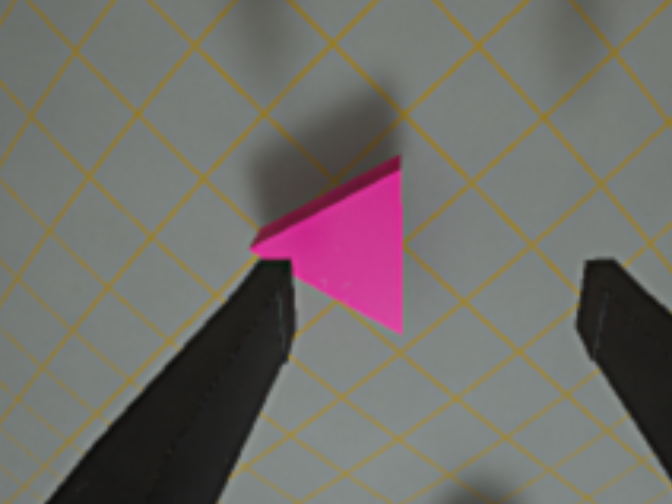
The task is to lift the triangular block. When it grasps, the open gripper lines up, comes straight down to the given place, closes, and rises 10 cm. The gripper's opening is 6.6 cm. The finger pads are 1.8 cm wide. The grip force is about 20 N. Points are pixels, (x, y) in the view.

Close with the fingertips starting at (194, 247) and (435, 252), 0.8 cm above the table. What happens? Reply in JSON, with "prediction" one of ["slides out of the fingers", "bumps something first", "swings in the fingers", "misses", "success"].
{"prediction": "success"}
